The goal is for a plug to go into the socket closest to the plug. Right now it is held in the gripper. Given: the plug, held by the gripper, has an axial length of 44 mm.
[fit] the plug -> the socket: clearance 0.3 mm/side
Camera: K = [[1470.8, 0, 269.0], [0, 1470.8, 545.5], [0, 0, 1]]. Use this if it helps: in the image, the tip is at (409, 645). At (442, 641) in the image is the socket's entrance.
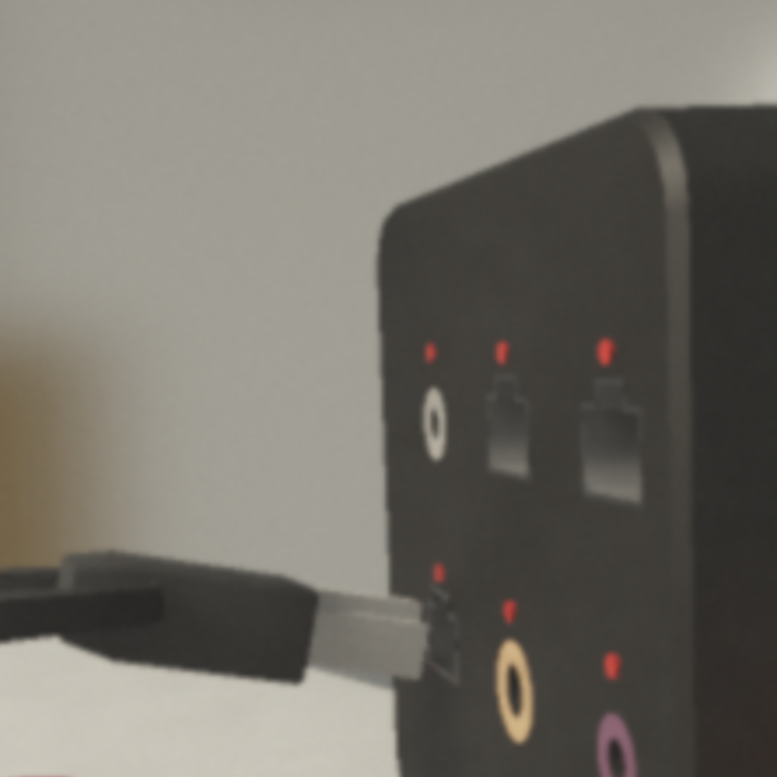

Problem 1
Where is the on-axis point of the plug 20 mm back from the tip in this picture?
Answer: (256, 624)

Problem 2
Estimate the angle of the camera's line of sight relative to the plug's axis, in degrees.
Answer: 69

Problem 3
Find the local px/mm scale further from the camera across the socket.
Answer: 2.1

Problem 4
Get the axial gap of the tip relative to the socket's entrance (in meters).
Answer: 0.0043

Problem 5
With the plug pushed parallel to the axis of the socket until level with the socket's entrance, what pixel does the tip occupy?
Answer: (442, 642)

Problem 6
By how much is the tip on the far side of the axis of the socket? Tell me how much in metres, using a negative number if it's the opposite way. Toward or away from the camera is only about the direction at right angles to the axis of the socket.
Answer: 0.0002

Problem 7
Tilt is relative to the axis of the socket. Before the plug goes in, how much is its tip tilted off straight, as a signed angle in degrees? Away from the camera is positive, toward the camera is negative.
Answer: +8°

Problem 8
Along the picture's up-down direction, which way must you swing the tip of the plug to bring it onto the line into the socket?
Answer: Upward

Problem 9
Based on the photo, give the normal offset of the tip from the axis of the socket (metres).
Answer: 0.0002
